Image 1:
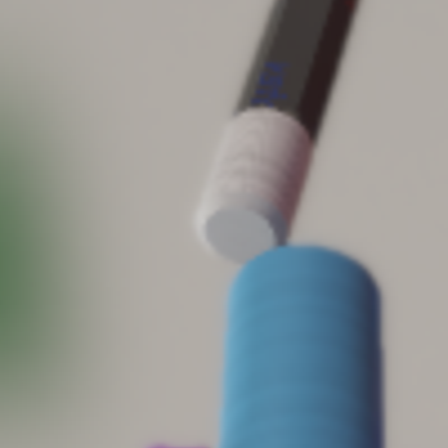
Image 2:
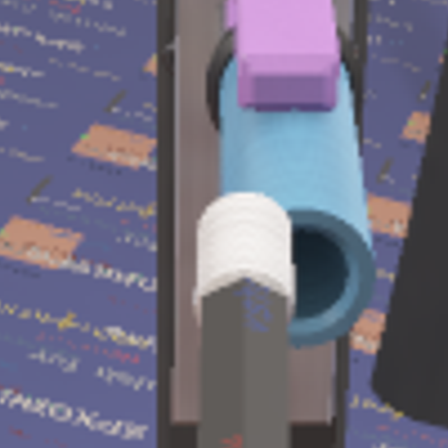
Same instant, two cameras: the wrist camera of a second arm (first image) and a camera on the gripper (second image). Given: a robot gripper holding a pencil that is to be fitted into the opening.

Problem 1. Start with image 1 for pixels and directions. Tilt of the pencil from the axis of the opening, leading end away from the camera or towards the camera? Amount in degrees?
Away, 1°

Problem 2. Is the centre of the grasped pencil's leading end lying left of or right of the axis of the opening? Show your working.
Leading end at (239, 236), opening at (305, 305)
Gap along the axis ≈ 2.3 mm
Pushed straight in, it lands at (238, 254)
Its miss has a component of 68.4 px left
Scale that way ≈ 11.62 px/mm
Offset = 68.4 / 11.62 = 5.9 mm
=> Left

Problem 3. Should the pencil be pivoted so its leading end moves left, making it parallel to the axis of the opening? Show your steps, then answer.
Leading end at (239, 236)
30 mm back along its center line: (305, 35)
If it were straight, that would be at (250, 32)
The difference has a component of 55.3 px right
At about 10.43 px/mm, that's 55.3 / 10.43 = 5.3 mm
Its rear end leans asin(5.3 / 30) = 10° that way, so its leading end points left
=> No

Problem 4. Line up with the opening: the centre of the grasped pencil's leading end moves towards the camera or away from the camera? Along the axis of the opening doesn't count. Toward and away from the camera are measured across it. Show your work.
Image 1: leading end at (239, 236), opening at (305, 305)
Image 2: leading end at (244, 226), opening at (300, 279)
Let g be the gap along the axis, d the offset away from image 1's camera, and s the offset to the right in image 1
s ≈ -5.9 mm
In image 1 it looks 5.6 mm out along the axis: 0.67 g - 0.75 d - 0.02 s = 5.6
In image 2 it looks -4.5 mm across the axis (right is positive): 0.99 d - 0.14 s = -4.5
Solving: g = 2.2 mm, d = -5.4 mm
=> Away

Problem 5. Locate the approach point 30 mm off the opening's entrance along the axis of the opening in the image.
(309, 97)

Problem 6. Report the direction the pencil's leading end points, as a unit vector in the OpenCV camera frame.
[-0.17, 0.78, -0.61]

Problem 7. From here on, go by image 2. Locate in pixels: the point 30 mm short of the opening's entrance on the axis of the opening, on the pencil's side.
(313, 439)

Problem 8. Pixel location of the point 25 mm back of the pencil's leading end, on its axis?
(243, 402)

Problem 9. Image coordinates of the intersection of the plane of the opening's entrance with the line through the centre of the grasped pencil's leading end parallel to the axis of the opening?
(244, 216)

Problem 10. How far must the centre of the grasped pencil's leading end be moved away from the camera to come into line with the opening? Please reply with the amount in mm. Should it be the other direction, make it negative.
6.5

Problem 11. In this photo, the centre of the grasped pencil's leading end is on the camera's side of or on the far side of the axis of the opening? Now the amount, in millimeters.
Camera's side, 6.5 mm
